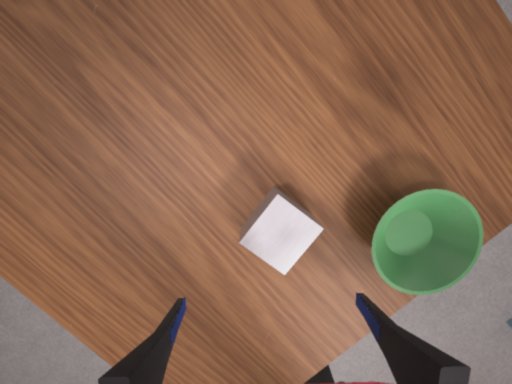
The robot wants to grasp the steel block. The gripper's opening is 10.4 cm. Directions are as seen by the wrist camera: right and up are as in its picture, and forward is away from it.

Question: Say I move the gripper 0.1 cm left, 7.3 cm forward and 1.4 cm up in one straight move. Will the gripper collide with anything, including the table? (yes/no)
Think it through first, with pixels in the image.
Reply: Path of the gripper's tip: [271, 300] to [265, 250]
Height above the table: 9.6 cm to 2.1 cm
Nothing is in the way.
Answer: no
